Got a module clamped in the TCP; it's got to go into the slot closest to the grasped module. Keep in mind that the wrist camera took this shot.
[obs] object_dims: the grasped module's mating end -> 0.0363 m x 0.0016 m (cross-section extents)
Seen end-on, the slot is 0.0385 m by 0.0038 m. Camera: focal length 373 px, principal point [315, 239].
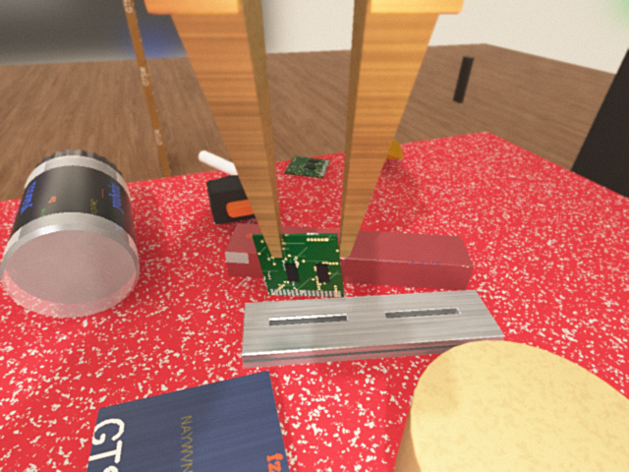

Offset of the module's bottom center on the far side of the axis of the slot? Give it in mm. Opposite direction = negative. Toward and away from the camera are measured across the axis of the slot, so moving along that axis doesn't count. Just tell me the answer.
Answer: 0.5
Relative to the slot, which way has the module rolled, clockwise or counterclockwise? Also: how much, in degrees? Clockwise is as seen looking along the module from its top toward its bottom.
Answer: 16° clockwise
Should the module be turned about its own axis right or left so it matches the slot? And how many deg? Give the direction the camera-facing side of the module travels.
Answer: 16° right
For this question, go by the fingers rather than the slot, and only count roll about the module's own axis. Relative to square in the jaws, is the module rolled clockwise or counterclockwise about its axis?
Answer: clockwise
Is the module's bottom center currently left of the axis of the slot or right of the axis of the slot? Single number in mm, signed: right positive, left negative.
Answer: -1.6
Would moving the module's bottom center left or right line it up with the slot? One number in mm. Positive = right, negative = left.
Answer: 1.6
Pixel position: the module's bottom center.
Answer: [305, 295]
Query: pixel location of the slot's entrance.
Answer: [308, 319]
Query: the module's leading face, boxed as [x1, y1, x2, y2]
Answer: [268, 292, 344, 297]
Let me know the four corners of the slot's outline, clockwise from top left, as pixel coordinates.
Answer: [269, 319], [346, 314], [347, 320], [269, 325]
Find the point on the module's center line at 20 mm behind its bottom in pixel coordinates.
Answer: [299, 262]
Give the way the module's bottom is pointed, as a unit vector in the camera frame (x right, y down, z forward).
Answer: [0.13, 0.80, 0.59]
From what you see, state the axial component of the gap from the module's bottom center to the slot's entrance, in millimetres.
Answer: 16.6
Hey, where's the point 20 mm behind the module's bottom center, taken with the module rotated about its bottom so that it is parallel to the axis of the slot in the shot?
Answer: [306, 262]
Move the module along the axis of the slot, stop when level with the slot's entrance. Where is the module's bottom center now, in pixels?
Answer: [305, 319]
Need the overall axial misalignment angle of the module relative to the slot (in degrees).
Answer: 9
